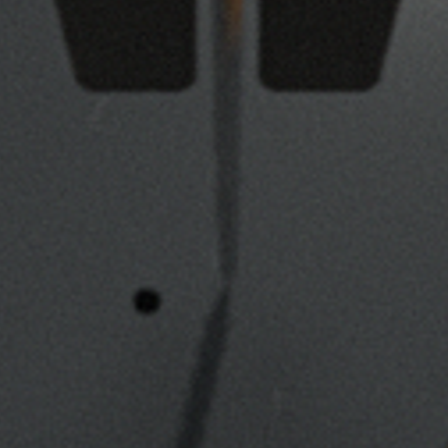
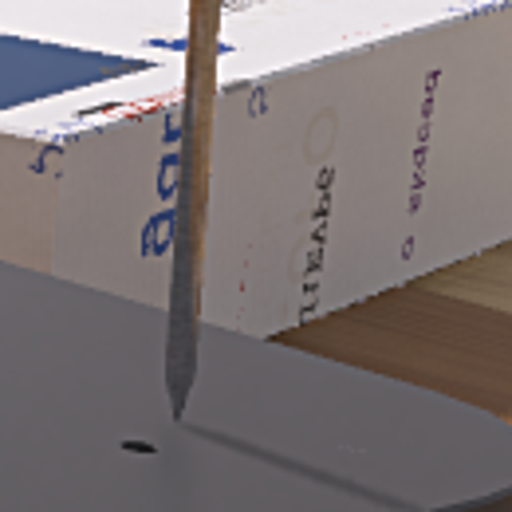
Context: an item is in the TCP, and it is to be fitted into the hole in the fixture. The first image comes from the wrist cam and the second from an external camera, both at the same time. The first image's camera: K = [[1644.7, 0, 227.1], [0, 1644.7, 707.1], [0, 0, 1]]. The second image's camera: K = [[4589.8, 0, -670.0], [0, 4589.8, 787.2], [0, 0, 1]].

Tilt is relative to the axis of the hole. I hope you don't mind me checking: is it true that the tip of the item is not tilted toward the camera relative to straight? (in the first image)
No
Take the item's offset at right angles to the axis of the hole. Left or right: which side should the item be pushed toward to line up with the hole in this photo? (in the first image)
left
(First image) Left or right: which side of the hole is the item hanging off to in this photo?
right
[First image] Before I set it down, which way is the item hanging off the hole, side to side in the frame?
Right
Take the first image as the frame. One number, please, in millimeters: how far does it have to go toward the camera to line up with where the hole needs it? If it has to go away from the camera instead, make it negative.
+1.6 mm
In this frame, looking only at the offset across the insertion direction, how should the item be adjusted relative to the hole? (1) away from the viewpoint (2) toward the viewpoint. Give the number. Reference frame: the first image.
2
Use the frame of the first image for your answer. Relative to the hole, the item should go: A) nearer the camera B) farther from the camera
A
